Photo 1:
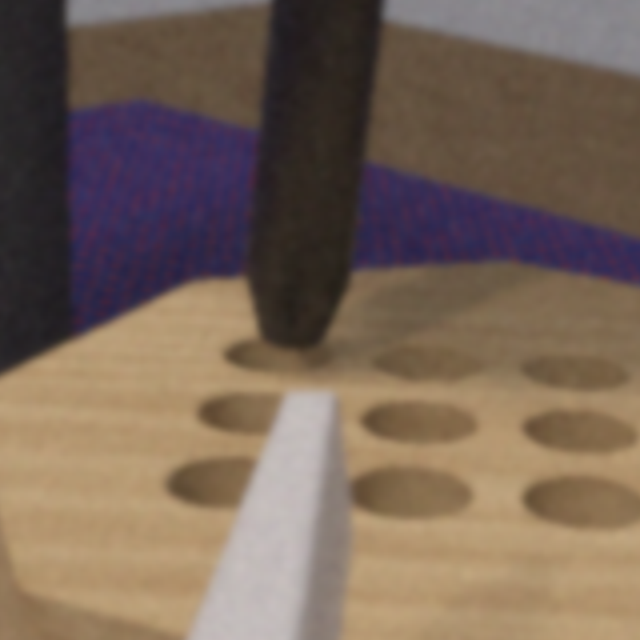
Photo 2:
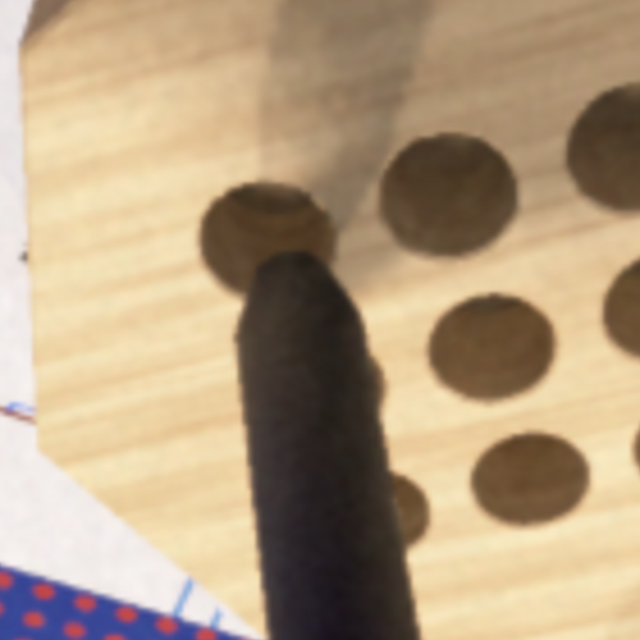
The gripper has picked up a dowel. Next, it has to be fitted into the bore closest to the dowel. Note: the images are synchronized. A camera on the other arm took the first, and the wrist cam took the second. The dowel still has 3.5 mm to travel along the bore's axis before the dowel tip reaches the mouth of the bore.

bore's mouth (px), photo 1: x=279, y=352
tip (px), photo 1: x=291, y=334
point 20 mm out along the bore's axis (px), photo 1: x=281, y=192
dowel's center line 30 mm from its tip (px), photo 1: x=317, y=96
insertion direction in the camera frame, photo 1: [-0.07, 0.94, 0.34]
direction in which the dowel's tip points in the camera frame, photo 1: [-0.17, 0.88, 0.45]
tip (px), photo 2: x=292, y=284
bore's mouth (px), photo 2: x=266, y=244
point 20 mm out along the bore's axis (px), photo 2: x=256, y=370
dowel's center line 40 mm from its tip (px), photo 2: x=338, y=603
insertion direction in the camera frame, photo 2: [0.00, -0.73, 0.68]
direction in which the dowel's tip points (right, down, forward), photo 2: [-0.13, -0.79, 0.60]
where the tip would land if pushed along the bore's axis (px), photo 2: x=293, y=264
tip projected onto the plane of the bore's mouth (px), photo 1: x=291, y=361
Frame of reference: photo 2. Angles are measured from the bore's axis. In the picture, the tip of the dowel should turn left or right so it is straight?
right
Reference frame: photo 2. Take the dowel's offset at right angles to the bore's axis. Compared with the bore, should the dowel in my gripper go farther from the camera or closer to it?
It should go closer to the camera.
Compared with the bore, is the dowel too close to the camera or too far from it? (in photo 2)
Too far
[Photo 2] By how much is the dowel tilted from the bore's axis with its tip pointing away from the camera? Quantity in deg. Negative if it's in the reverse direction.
-5
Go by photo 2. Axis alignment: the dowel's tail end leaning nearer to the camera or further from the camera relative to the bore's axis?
further
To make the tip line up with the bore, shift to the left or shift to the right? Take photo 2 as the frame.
left
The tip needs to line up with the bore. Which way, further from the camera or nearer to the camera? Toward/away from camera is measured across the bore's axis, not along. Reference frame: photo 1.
further
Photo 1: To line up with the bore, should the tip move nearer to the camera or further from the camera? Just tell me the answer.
further
